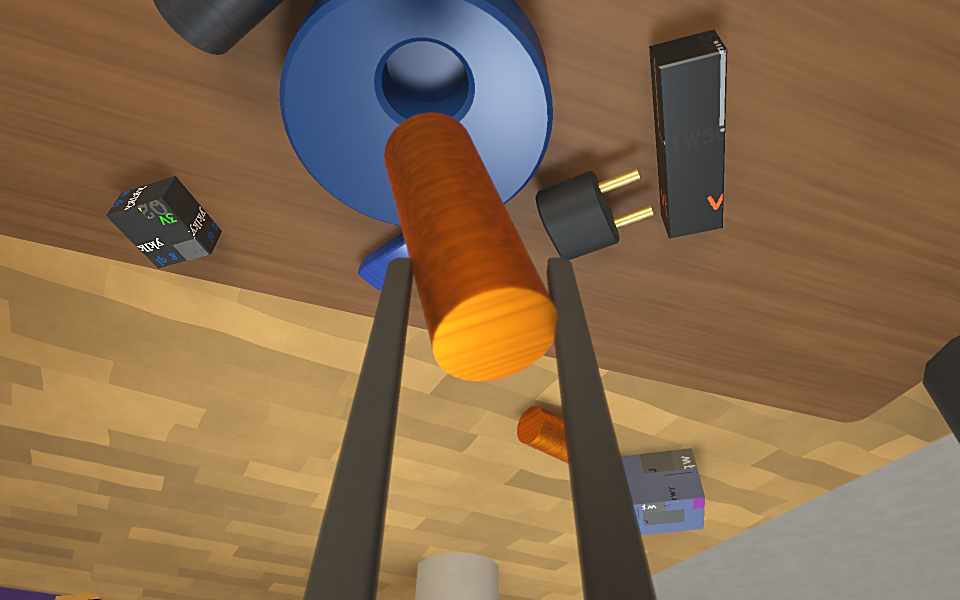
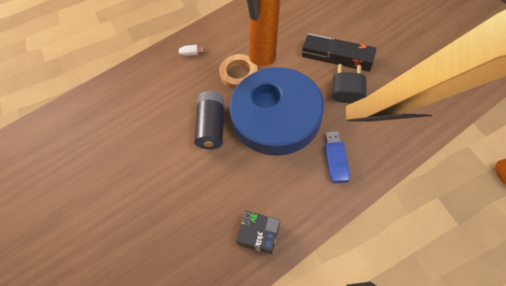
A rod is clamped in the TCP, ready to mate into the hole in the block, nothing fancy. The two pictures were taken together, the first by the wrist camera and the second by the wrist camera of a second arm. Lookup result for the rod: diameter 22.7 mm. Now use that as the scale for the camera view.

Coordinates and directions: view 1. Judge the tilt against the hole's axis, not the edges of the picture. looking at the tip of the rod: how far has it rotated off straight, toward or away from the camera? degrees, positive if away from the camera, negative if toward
+6°

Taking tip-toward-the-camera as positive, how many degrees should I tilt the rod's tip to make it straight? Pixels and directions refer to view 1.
6 degrees

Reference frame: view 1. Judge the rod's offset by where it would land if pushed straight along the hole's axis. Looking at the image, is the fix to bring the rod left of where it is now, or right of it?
The fix is to bring it left.

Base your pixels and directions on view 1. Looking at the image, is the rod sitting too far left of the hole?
No

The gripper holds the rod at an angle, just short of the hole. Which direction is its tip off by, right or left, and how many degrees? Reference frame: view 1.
Left, 13 degrees

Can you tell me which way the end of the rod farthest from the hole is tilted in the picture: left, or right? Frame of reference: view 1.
Right

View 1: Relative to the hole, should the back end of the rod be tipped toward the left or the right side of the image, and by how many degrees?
Toward the left side, 13 degrees

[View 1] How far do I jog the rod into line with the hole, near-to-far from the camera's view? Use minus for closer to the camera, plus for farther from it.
+5.3 mm

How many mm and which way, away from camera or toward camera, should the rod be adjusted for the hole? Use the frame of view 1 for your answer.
5.3 mm away from the camera.

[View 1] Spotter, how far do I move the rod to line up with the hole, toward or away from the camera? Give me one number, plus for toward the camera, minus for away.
-5.3 mm
